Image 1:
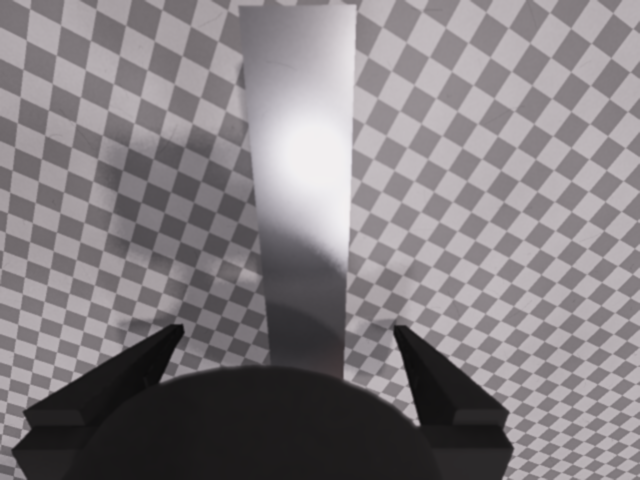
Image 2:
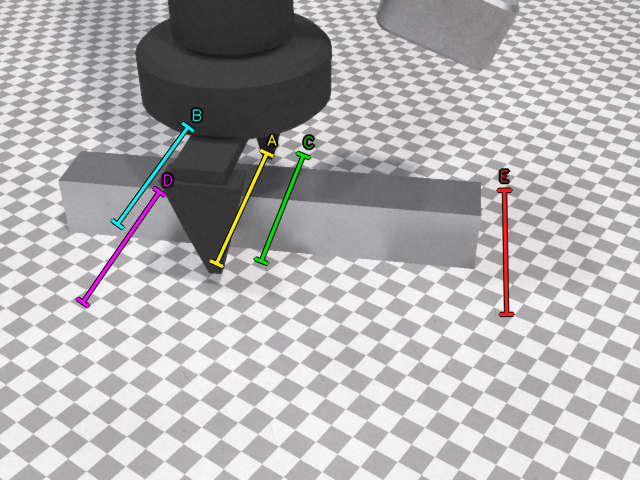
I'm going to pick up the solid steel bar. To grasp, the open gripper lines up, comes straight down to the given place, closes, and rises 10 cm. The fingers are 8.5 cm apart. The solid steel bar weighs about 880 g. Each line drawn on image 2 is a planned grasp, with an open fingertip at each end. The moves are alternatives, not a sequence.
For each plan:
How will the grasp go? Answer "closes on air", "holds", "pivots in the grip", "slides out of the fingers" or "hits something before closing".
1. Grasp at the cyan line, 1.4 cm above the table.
pivots in the grip
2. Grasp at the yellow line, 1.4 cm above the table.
holds
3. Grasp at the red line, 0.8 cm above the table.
closes on air
